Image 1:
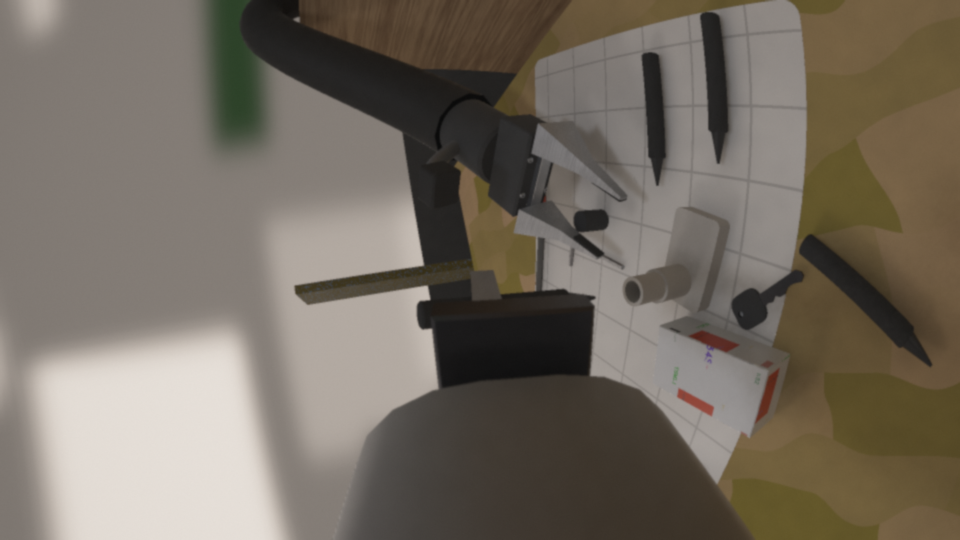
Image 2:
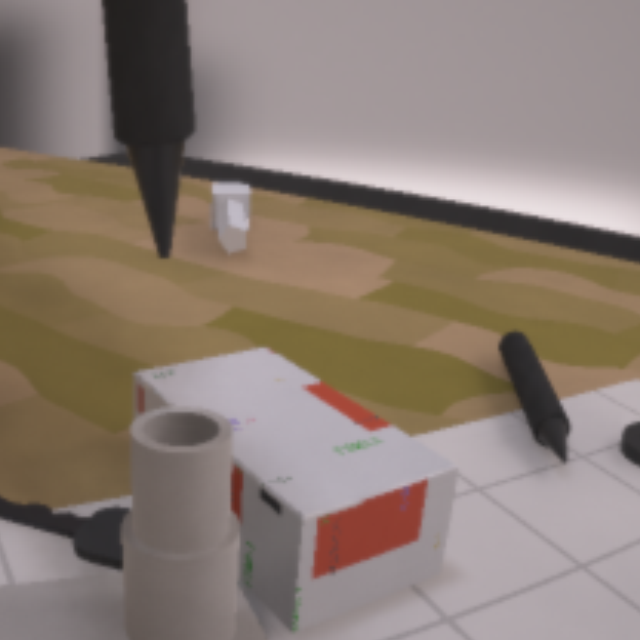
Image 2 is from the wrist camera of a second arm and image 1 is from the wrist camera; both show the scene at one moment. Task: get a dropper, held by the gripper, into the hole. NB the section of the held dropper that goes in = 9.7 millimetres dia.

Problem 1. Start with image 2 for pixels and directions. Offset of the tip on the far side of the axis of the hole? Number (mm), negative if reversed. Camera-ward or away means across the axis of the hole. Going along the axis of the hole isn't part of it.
+0.4

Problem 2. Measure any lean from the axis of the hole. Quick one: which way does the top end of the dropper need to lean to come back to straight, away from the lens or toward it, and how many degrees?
Away from the lens, 2.6°
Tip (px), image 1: [594, 297]
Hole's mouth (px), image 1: [632, 291]
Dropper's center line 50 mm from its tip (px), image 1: [514, 306]
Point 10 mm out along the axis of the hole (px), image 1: [620, 294]
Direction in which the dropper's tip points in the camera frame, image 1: [0.92, -0.06, 0.38]
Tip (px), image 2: [164, 256]
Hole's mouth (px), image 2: [181, 428]
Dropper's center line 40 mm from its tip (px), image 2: [145, 13]
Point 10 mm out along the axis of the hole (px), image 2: [181, 377]
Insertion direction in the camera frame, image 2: [-0.01, 0.95, 0.31]
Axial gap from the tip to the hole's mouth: 31.5 mm
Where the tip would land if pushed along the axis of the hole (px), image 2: [164, 427]
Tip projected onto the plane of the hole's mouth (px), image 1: [634, 288]

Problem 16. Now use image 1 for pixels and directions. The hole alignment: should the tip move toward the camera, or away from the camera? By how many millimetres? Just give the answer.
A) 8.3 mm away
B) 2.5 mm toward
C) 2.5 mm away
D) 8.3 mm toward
C
